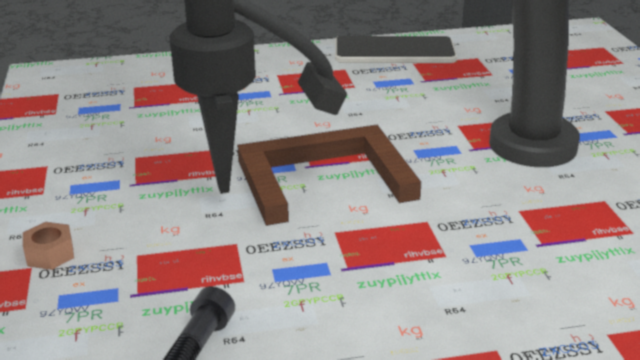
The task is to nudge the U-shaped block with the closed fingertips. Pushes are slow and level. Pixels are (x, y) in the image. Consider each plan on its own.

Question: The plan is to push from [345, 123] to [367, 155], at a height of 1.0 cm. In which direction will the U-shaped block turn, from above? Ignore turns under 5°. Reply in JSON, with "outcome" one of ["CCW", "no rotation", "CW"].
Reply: {"outcome": "CW"}

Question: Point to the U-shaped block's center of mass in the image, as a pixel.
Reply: [321, 163]

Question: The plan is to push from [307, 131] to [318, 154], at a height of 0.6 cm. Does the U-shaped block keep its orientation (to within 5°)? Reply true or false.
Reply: true

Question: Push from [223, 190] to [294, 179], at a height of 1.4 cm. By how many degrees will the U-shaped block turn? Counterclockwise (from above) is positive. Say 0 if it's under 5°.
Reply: 7

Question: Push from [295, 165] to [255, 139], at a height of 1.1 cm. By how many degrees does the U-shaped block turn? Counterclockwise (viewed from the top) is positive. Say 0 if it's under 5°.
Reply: -17

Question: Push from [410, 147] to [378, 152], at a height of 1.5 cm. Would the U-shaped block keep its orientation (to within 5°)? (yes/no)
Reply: yes

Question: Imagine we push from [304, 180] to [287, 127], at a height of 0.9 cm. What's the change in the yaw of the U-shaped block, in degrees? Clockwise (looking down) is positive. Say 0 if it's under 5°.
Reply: 21
